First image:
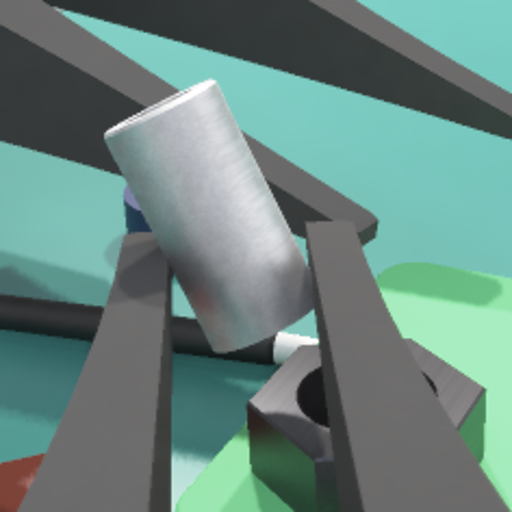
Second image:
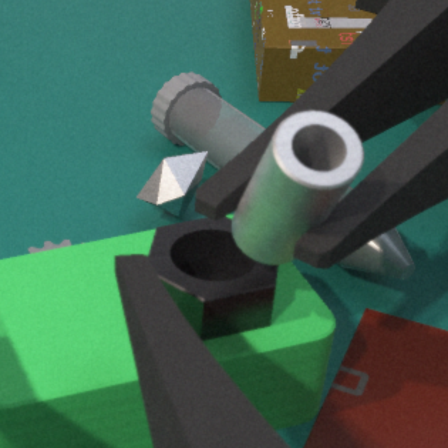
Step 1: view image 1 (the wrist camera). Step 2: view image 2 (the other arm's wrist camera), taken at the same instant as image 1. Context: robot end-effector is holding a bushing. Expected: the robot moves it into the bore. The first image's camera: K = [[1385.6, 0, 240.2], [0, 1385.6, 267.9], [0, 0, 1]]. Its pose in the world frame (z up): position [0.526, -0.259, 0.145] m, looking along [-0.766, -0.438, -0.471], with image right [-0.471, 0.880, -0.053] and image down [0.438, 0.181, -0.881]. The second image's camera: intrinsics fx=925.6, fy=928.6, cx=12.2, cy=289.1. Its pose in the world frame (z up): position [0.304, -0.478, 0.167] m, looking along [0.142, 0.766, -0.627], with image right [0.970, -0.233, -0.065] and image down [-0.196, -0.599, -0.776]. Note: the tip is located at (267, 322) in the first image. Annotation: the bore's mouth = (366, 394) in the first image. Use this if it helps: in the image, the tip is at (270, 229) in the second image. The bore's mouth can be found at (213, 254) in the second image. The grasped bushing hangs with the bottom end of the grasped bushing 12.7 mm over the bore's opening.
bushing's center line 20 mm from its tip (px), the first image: (199, 188)
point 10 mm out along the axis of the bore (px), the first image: (365, 331)
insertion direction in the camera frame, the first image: [0.05, 0.88, 0.47]
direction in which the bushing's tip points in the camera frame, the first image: [0.44, 0.88, 0.18]
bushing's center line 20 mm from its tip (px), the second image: (299, 181)
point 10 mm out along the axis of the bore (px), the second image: (216, 217)
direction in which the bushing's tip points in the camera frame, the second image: [-0.02, 0.39, 0.92]
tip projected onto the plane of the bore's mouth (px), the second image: (263, 277)
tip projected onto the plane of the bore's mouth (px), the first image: (271, 402)
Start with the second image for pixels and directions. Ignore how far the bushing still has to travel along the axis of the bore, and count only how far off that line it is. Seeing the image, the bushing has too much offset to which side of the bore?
The right
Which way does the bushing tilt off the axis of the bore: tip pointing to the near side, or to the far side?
far side
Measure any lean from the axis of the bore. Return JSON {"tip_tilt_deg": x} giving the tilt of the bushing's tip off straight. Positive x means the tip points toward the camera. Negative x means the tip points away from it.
{"tip_tilt_deg": -26.3}
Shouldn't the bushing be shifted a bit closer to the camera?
No
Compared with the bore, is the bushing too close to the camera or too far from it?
Too close
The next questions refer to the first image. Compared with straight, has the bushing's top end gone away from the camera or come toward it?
Away
